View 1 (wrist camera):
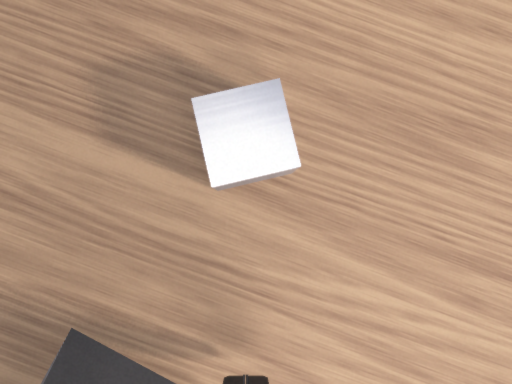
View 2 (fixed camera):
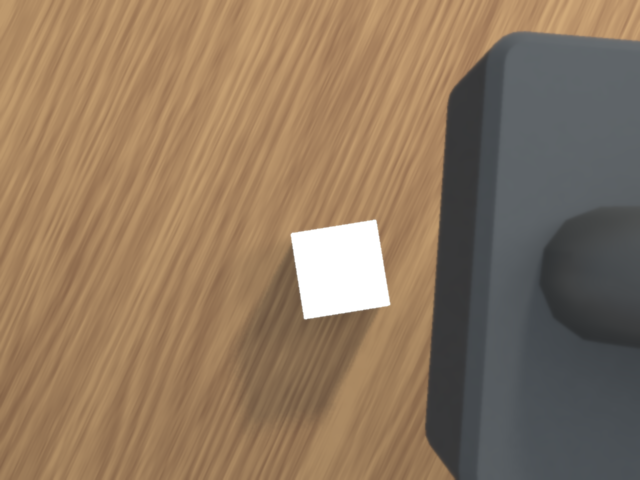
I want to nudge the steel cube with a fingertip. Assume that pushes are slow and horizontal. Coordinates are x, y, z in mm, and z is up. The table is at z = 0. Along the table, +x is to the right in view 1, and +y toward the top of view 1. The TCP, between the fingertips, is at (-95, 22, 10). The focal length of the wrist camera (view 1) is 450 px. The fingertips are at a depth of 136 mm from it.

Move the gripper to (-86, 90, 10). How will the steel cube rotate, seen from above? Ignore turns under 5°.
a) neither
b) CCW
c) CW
b
